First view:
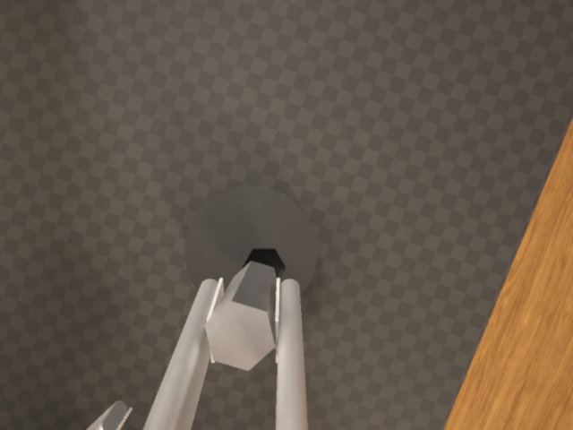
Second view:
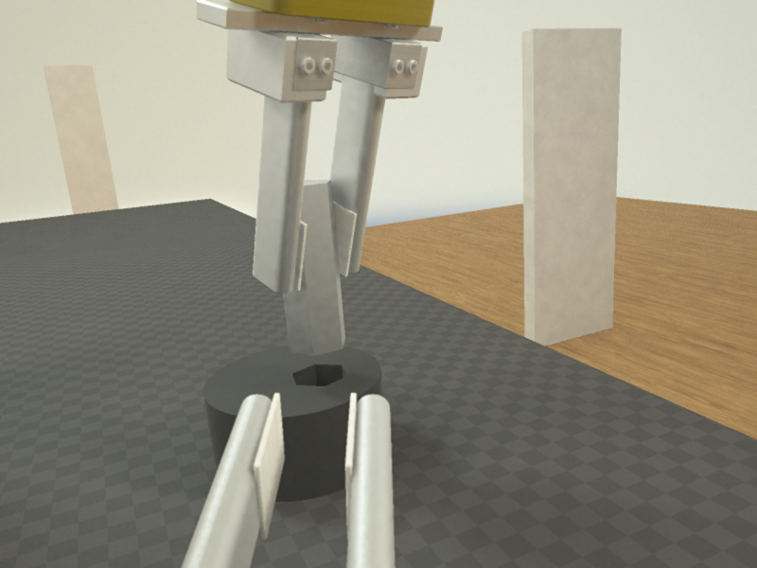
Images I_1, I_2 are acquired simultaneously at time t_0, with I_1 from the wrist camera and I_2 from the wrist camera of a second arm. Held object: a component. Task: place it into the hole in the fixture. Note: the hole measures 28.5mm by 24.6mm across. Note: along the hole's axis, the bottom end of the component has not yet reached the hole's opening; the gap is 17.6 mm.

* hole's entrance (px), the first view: (264, 267)
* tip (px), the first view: (256, 283)
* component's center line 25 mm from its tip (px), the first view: (252, 296)
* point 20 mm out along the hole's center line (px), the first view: (261, 275)
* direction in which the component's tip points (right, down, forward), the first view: [0.00, -0.07, 1.00]
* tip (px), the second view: (318, 344)
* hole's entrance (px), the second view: (319, 374)
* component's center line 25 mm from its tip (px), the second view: (312, 292)
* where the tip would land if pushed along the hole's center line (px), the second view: (321, 379)
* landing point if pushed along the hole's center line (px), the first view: (259, 276)
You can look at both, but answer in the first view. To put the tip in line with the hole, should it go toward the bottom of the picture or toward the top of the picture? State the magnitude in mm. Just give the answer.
5.4 mm up
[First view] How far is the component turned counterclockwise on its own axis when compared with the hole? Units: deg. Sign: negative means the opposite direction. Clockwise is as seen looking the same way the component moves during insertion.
-17
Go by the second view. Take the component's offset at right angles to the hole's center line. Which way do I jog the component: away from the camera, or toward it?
away
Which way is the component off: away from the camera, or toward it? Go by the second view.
toward
